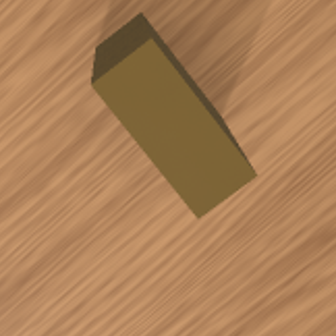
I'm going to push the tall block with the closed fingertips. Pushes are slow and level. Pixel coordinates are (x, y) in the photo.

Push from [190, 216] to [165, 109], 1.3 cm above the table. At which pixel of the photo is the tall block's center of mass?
[166, 103]

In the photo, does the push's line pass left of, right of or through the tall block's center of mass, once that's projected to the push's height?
Through it

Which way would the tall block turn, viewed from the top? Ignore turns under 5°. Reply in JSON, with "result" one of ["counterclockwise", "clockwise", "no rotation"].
{"result": "no rotation"}
